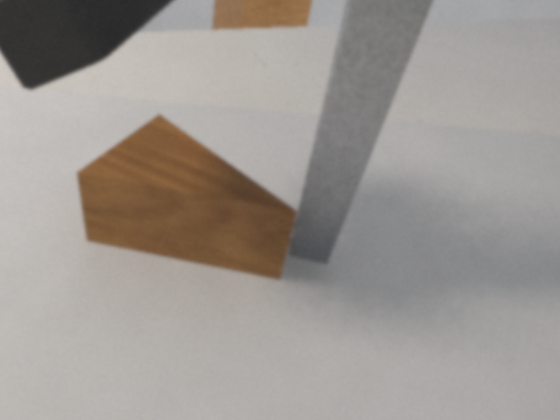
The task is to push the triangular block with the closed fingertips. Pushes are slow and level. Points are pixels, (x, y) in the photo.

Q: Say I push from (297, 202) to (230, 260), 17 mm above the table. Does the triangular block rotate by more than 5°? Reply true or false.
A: true
